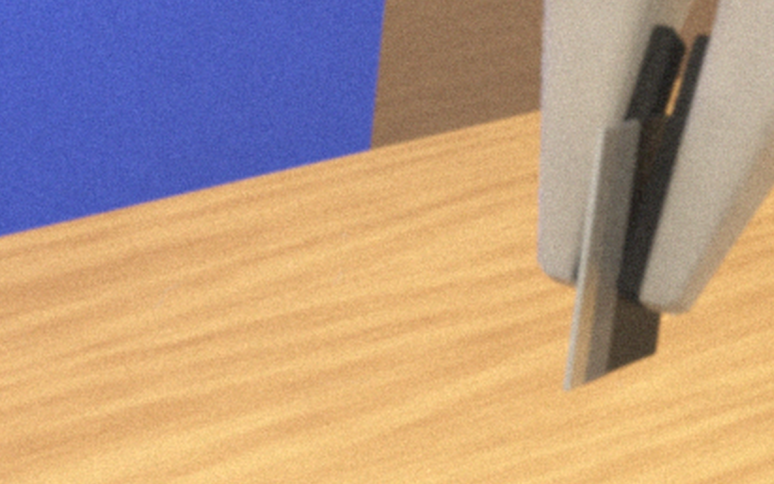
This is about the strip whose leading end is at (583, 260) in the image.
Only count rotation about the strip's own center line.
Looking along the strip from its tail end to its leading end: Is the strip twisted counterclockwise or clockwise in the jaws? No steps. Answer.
clockwise
